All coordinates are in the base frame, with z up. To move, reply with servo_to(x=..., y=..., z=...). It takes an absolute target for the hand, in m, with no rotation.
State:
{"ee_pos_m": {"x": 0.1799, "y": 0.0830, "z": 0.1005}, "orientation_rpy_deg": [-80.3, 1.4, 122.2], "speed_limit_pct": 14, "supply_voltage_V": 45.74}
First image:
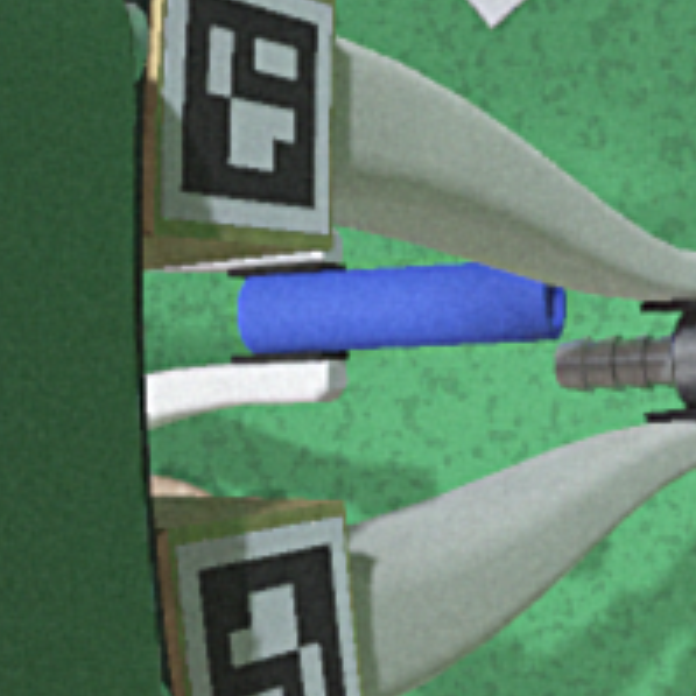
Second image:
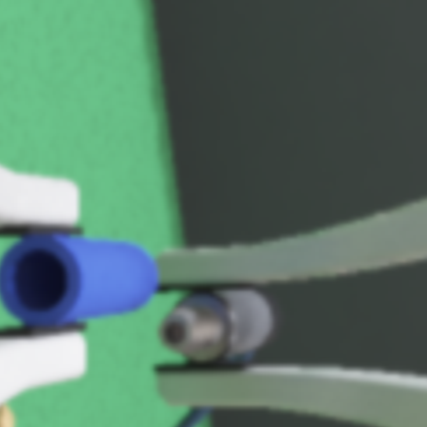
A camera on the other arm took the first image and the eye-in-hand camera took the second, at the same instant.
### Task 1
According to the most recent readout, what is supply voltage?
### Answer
45.74 V
